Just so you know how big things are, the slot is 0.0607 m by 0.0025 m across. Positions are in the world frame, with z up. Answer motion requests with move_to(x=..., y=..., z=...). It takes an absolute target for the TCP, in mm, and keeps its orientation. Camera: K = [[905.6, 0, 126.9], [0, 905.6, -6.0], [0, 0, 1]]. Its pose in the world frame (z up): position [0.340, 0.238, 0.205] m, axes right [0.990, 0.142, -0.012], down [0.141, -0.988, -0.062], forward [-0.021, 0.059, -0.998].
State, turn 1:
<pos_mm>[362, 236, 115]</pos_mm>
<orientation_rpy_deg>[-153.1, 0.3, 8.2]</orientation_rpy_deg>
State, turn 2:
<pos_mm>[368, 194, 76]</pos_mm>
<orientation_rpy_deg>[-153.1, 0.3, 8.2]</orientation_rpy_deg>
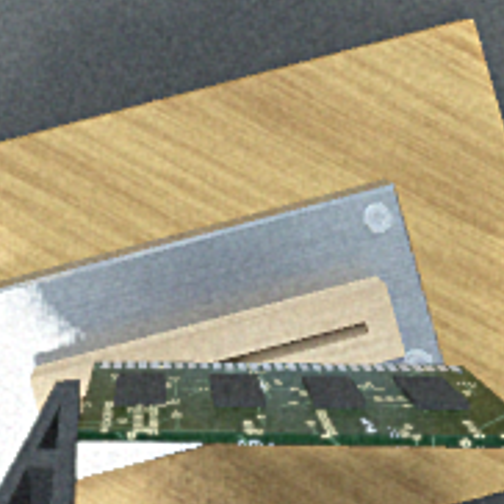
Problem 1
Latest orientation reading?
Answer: [-153.1, 0.3, 8.2]
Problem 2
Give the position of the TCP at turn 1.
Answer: [362, 236, 115]
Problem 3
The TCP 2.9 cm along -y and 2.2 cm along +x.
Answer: move_to(x=390, y=165, z=76)
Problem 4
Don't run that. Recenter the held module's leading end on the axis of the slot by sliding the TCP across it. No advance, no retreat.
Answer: move_to(x=362, y=183, z=76)
